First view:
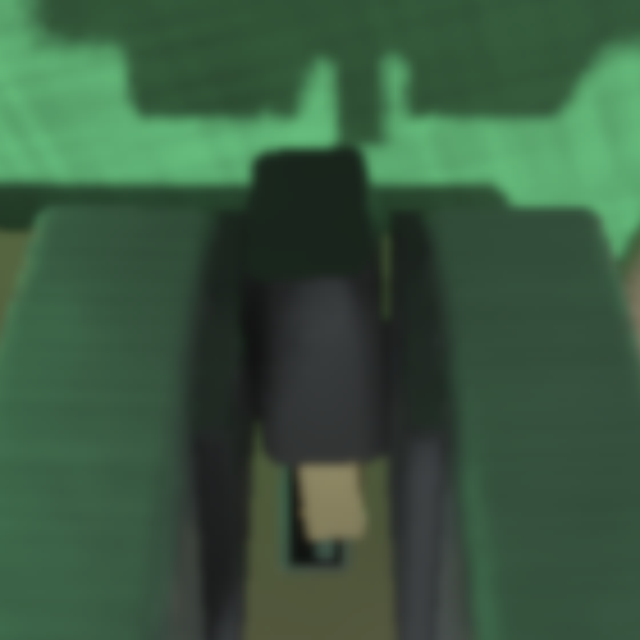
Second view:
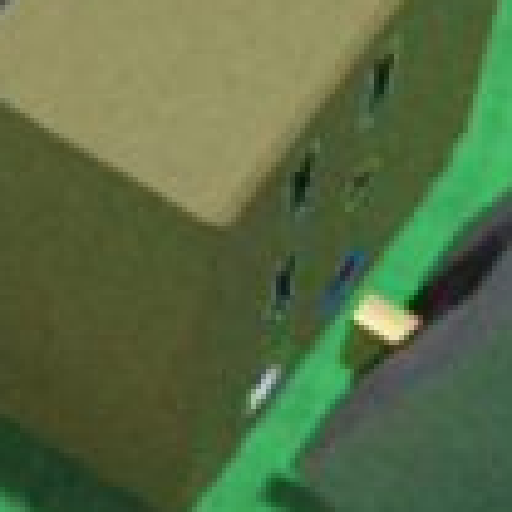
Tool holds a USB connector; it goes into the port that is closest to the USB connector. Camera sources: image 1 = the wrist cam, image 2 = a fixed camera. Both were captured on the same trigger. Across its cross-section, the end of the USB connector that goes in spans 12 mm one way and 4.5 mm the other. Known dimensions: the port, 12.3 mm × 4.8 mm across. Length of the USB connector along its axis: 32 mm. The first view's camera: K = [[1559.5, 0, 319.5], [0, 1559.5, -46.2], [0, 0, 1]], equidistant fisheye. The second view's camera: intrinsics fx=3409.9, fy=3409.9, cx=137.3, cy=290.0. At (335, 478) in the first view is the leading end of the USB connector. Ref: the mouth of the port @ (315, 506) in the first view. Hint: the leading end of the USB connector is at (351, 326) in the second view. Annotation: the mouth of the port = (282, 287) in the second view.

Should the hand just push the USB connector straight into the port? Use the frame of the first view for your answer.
No. Tilt the USB connector's rear end 4 degrees right and 4 degrees closer to the camera, pivoting on its tip. Move the USB connector 1.8 mm left and 3.3 mm farther from the camera. Then push it straight in.
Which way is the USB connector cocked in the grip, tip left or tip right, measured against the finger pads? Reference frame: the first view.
right
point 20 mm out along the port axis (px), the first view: (314, 381)
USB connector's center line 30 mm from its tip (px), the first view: (310, 231)
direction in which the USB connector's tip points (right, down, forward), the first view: [0.07, 0.80, 0.59]
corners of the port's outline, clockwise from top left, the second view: (297, 247), (288, 298), (267, 326), (276, 275)
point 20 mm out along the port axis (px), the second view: (422, 369)
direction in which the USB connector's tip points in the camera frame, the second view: [-0.86, -0.48, 0.16]
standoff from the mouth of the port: 10.5 mm
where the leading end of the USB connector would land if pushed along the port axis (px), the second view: (277, 283)
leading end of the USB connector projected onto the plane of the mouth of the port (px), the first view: (335, 538)
